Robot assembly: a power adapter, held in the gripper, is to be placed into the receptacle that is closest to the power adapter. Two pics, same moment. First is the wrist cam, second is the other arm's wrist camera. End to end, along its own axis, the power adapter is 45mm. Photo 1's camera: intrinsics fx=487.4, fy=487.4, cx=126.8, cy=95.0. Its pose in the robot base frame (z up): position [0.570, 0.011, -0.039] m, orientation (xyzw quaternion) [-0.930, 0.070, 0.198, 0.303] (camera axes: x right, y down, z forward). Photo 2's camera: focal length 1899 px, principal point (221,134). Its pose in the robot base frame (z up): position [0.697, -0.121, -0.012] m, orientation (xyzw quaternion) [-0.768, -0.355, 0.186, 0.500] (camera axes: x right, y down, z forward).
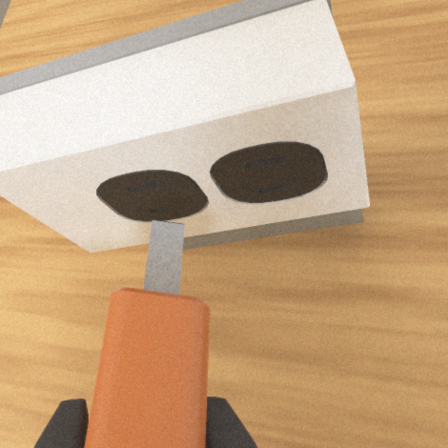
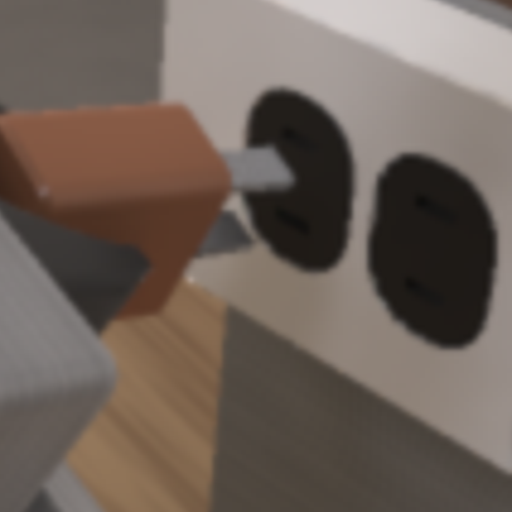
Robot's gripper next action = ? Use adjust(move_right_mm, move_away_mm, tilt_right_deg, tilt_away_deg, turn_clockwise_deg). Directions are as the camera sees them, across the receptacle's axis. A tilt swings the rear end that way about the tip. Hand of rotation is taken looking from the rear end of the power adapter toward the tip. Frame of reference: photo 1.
adjust(-2.4, 2.4, 9, 6, -23)
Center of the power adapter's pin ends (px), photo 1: (167,237)
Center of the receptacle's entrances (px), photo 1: (153,198)
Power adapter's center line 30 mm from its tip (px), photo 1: (149,408)
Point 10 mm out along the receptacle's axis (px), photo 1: (155,243)
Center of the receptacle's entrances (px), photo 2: (296,181)
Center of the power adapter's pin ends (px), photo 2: (263,198)
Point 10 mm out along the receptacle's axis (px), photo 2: (245,200)
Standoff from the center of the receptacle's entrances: 9.6 mm
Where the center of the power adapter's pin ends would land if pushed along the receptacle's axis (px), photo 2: (312,180)
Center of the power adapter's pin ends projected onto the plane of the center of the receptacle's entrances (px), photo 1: (164,193)
